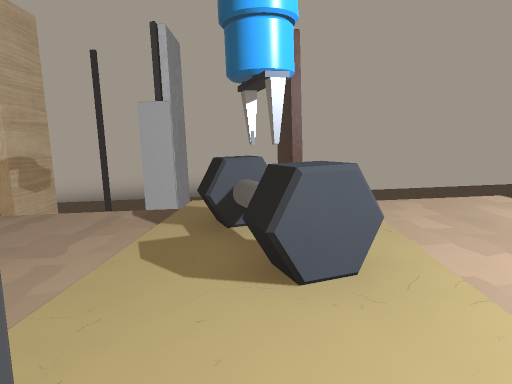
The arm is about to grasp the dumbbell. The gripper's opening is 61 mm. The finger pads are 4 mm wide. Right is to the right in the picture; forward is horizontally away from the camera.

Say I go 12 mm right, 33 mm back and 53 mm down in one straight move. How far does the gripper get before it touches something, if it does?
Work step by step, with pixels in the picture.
Path of the gripper's tip: [262, 144] to [278, 203]
Height above the table: 73 mm to 21 mm
After 31 mm, a finger hits the dumbbell at [257, 169].
Answer: About 31 mm
